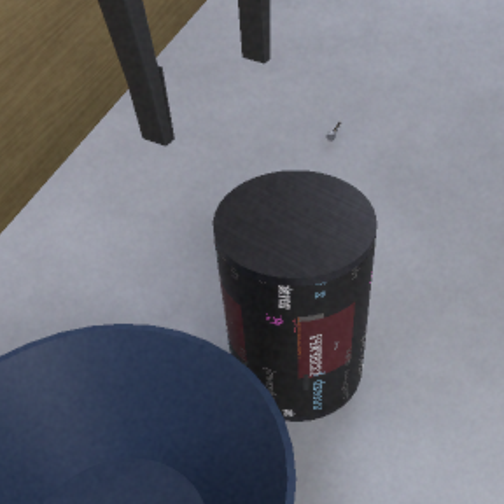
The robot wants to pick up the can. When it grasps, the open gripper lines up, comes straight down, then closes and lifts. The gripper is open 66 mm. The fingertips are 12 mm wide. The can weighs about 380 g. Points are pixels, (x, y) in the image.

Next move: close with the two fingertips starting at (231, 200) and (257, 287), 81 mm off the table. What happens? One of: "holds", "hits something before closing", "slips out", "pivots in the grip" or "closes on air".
hits something before closing
